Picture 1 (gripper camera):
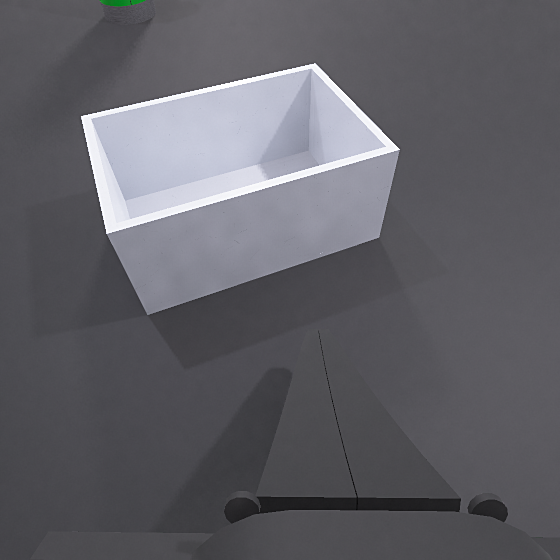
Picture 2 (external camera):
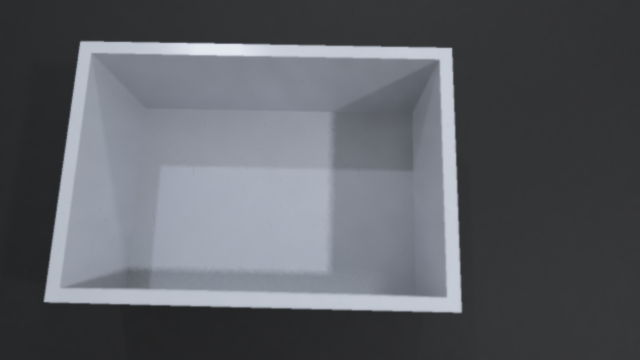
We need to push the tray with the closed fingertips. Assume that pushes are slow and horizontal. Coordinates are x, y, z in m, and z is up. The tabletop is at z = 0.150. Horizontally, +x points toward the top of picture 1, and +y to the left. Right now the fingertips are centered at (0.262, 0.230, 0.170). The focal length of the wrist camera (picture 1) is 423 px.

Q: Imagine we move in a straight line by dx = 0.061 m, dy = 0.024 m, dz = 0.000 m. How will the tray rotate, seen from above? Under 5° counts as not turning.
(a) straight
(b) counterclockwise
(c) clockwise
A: a

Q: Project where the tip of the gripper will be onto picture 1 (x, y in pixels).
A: (258, 220)

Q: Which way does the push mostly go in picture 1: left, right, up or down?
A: up
